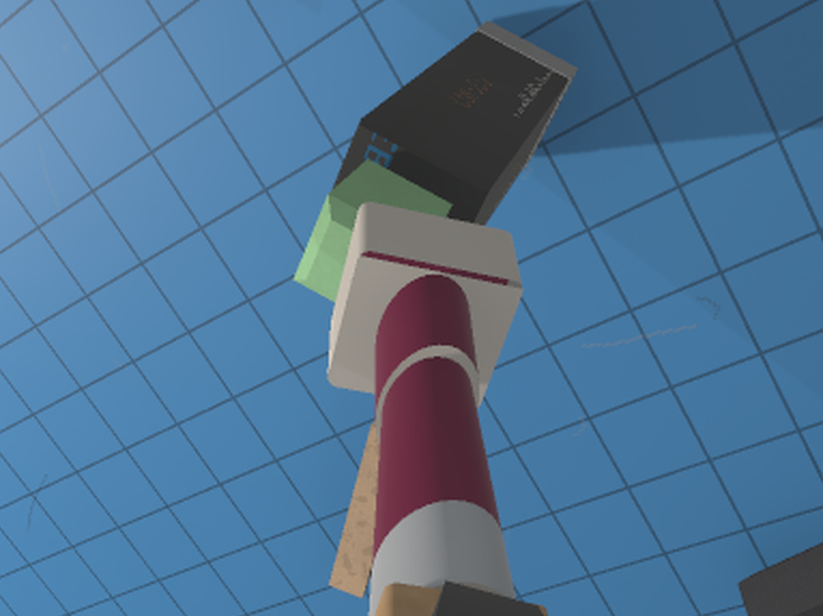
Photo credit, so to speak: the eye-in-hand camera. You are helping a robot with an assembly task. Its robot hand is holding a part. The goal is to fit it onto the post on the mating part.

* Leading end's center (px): [418, 282]
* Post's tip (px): [350, 267]
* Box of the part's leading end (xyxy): [328, 198, 515, 356]
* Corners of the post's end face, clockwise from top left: [331, 219], [396, 255], [369, 314], [305, 280]
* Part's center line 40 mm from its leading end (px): [433, 514]
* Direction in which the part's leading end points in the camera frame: [-0.01, -0.64, 0.77]
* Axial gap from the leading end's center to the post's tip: 6.0 mm
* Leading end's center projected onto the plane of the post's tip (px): [431, 264]
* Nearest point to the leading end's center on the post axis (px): [334, 285]
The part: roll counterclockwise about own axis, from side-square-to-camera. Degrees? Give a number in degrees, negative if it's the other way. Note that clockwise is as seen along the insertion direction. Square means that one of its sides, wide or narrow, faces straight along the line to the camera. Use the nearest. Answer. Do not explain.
-18
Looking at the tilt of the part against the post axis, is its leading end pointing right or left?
Left
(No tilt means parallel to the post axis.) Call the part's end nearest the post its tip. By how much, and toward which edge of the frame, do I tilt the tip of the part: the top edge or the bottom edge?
9° toward the bottom edge
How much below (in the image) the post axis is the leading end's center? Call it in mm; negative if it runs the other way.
-1.7
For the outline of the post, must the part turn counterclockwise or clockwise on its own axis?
Clockwise
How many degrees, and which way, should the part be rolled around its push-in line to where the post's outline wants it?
9° clockwise.
